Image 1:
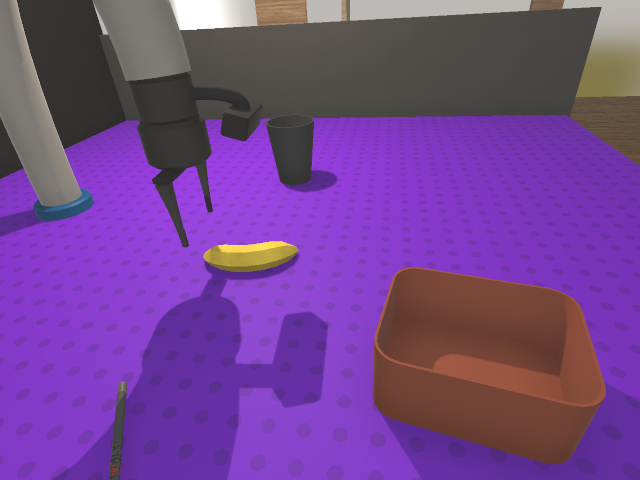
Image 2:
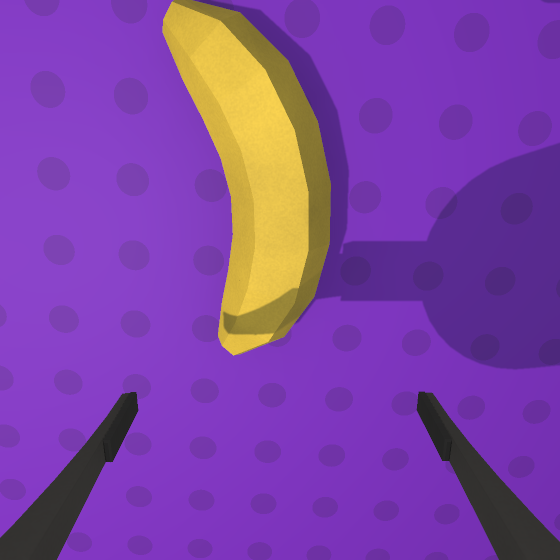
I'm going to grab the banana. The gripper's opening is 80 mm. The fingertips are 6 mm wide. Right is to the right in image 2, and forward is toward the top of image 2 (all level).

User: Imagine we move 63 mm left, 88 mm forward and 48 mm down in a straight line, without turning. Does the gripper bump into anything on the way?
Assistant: Yes
